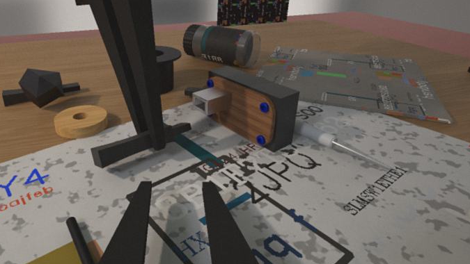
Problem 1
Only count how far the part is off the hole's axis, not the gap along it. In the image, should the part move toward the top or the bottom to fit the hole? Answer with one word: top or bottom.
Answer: top

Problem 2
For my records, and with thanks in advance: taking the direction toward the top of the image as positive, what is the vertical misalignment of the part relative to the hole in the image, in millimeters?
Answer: -10.3 mm

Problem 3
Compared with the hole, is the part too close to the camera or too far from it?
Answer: Too far

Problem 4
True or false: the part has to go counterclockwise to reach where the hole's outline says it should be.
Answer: False.
